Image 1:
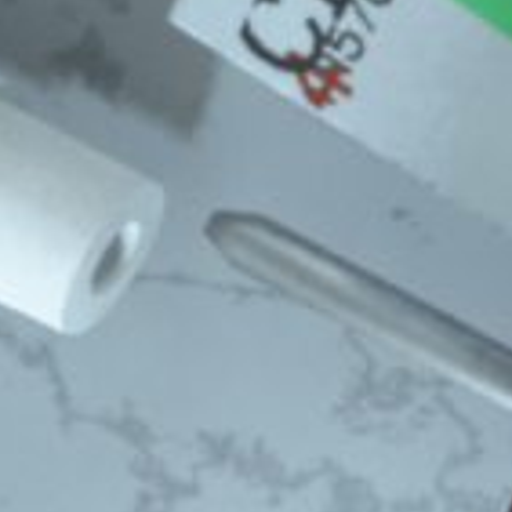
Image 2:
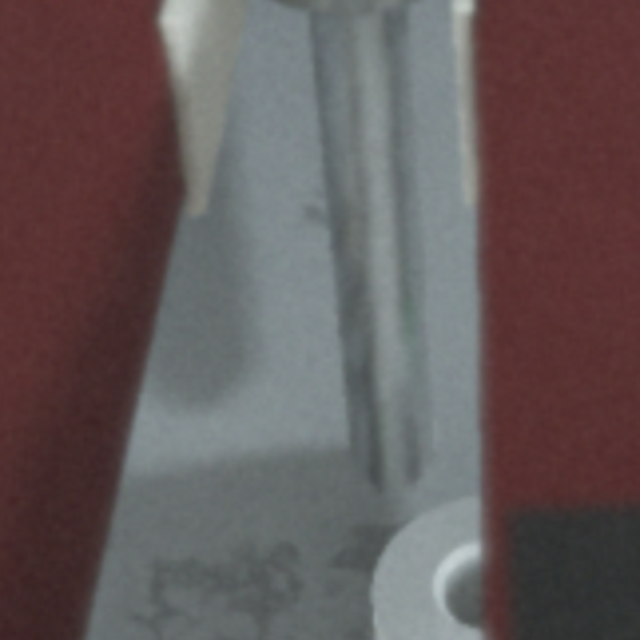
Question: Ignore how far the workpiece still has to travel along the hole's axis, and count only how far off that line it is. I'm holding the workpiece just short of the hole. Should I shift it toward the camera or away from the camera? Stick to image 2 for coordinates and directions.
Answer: I should shift it toward the camera.
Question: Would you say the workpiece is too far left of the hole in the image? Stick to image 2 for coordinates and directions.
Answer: Yes
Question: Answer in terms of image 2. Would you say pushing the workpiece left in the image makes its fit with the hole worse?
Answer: Yes
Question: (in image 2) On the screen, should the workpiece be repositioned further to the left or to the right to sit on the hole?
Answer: It should be repositioned further to the right.
